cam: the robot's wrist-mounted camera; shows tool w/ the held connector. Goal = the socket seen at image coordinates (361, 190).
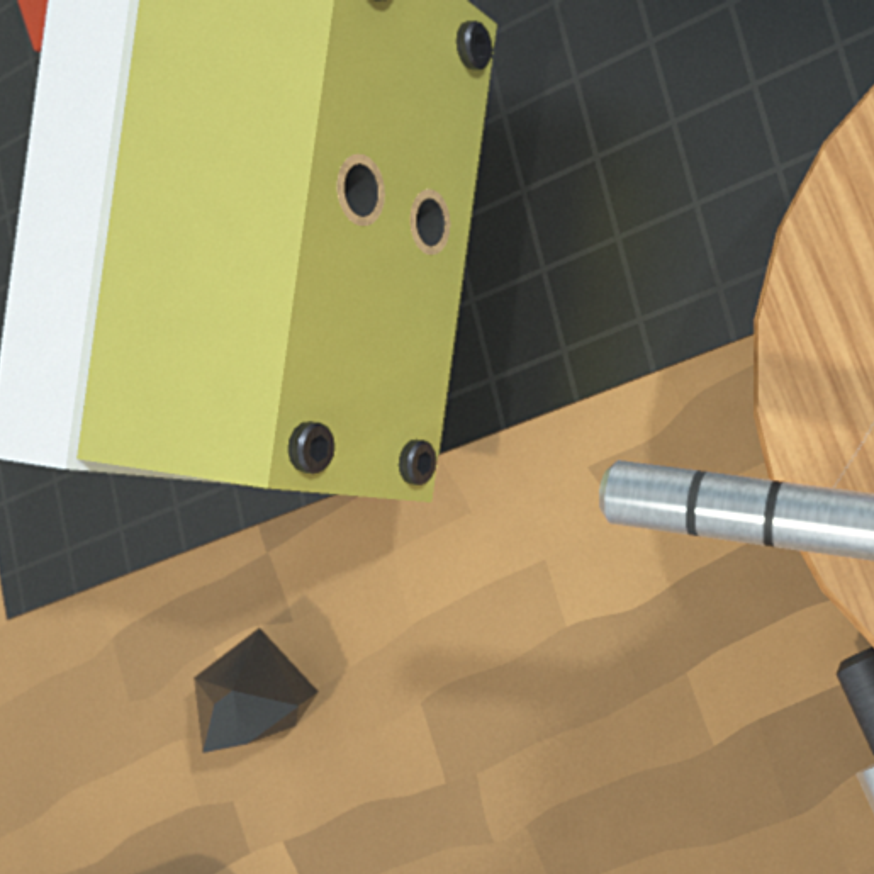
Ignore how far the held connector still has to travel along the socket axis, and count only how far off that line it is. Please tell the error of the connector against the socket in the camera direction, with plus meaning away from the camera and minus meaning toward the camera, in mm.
-20.8 mm

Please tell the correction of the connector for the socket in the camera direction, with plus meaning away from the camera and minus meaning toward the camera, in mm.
+20.8 mm

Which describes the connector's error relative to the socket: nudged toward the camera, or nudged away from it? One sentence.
It's nudged toward the camera.

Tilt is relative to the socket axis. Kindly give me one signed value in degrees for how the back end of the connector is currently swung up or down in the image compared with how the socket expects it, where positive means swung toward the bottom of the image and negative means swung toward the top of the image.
+2°

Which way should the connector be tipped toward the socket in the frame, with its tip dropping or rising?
dropping

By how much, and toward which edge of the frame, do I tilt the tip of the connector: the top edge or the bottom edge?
2° toward the bottom edge

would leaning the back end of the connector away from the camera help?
no

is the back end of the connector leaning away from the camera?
yes

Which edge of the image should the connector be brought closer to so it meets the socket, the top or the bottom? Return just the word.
top

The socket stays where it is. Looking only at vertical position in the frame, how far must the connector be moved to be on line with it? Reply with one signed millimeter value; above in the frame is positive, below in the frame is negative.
+30.7 mm

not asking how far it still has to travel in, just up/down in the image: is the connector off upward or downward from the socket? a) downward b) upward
a
